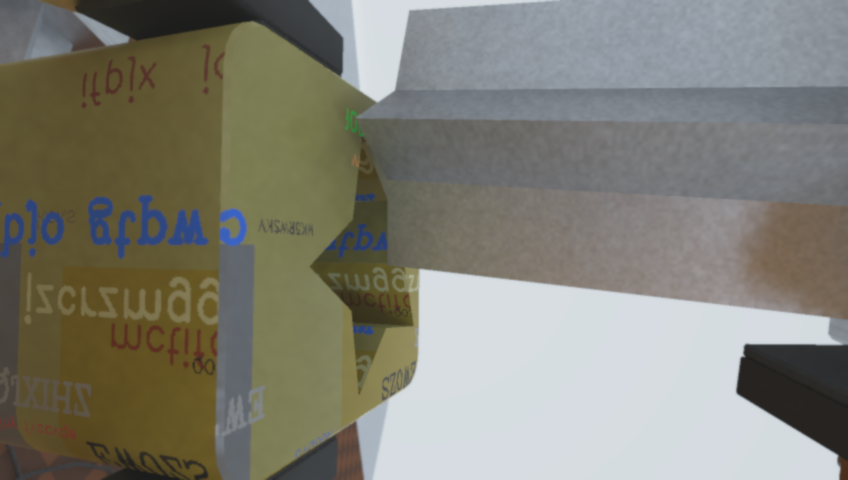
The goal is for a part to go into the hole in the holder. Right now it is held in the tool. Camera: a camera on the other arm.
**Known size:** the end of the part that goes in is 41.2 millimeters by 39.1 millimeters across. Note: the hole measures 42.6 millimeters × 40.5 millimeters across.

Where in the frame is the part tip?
(413, 145)
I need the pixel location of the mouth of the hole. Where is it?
(378, 264)
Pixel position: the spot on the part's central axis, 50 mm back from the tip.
(743, 156)
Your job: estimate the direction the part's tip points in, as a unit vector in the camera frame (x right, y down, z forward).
[-0.94, -0.09, 0.34]
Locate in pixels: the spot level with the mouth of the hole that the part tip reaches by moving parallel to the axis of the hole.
(380, 147)
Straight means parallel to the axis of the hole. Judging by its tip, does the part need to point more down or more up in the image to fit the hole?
down
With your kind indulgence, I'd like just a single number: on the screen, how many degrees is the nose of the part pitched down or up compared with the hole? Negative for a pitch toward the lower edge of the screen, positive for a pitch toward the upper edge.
+5°
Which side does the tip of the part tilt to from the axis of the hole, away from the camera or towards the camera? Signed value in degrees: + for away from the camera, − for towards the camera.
1
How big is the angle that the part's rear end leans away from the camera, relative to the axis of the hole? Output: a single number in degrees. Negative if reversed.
-1
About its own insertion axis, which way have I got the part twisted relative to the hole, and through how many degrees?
Counterclockwise, through 2 degrees.
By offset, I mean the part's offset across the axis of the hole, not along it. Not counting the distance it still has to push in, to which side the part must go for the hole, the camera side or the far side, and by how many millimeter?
To the camera side, 2 mm.
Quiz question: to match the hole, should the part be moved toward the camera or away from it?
Toward it
